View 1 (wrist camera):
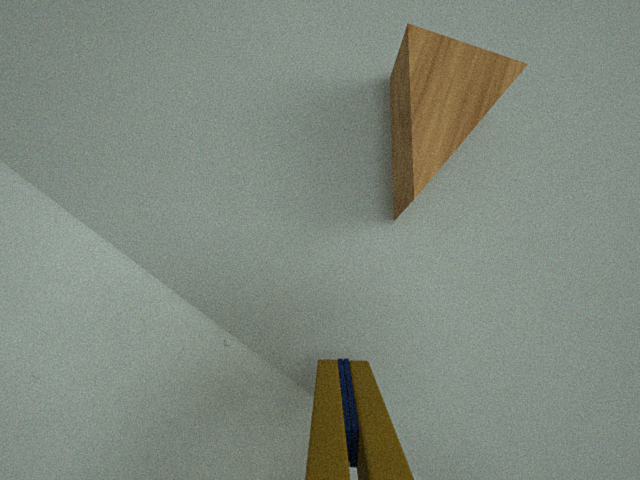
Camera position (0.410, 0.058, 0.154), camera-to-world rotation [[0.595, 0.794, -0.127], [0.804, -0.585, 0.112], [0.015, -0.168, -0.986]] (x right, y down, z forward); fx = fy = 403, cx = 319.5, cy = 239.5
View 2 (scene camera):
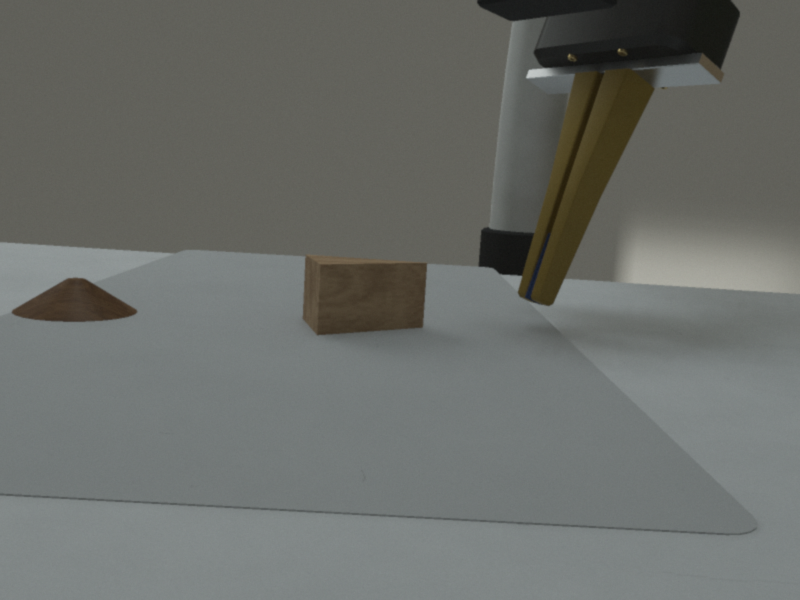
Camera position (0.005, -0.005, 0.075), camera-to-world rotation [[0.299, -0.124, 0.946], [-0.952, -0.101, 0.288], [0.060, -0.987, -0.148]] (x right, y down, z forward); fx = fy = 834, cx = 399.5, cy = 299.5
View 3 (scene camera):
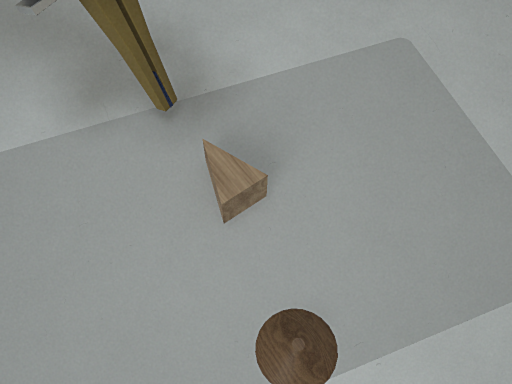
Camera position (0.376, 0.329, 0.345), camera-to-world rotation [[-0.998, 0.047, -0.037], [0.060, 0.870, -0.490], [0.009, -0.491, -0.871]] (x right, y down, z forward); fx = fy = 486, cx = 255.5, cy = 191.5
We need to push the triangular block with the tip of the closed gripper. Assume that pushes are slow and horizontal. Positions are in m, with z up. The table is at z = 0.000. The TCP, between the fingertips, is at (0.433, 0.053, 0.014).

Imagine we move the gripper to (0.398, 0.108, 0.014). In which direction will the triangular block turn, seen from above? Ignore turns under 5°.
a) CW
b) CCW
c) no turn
c
